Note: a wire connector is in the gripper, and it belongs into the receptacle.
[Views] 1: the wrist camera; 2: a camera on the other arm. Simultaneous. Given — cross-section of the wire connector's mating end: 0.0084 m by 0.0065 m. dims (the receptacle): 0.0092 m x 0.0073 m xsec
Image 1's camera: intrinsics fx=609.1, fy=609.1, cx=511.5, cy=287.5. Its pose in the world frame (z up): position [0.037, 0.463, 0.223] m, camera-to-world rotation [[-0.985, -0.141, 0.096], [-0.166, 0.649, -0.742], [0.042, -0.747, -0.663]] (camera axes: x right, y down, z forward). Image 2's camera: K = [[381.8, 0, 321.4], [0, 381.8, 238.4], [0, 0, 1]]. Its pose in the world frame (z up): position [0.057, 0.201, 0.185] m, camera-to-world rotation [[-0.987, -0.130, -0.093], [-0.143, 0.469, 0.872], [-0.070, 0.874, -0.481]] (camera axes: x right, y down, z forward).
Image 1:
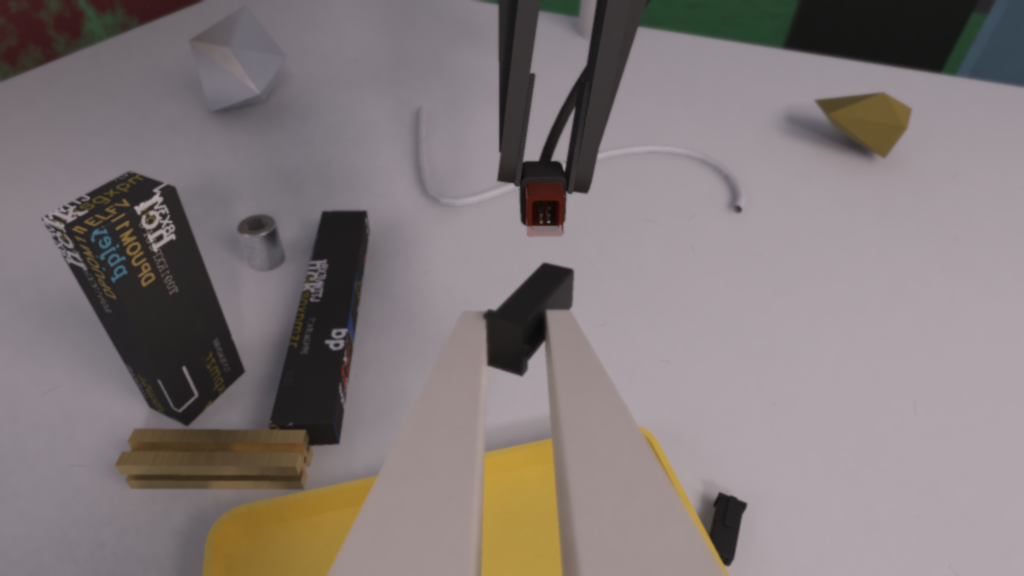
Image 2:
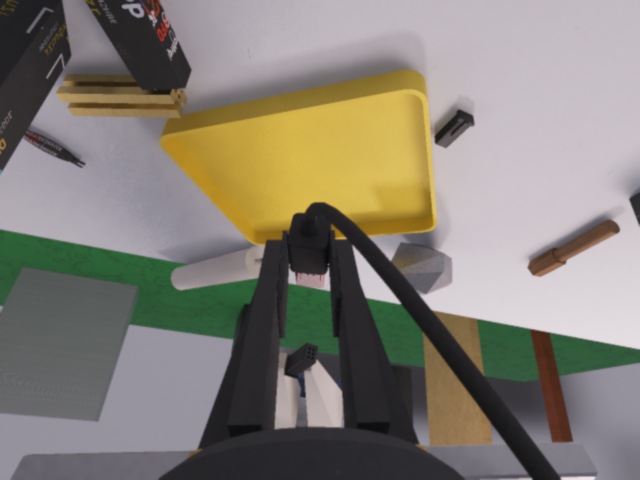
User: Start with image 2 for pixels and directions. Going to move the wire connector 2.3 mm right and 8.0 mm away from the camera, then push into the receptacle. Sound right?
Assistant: Not yet. Tilt the wire connector's rear end 27.2° right and 5.8° towards the camera, pivoting on its leading end. Then make that move, and guide it straight in.
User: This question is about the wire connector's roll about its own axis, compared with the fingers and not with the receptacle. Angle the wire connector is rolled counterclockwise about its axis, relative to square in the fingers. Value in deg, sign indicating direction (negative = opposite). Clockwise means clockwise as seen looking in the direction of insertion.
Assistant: 0.0
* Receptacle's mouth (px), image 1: (545, 216)
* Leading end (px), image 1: (557, 284)
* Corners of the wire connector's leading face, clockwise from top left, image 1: (542, 261), (574, 268), (573, 307), (541, 299)
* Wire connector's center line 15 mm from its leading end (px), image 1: (522, 324)
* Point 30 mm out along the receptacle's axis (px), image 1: (553, 270)
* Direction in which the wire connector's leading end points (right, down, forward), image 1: [0.46, -0.45, 0.77]
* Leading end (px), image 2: (311, 352)
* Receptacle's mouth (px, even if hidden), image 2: (311, 273)
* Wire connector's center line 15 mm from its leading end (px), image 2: (297, 362)
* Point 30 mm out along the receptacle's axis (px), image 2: (313, 314)
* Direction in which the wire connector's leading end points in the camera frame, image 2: [0.45, -0.53, -0.72]
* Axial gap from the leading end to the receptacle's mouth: 50.6 mm
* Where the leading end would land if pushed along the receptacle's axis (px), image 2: (306, 292)
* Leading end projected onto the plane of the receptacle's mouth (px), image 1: (543, 187)
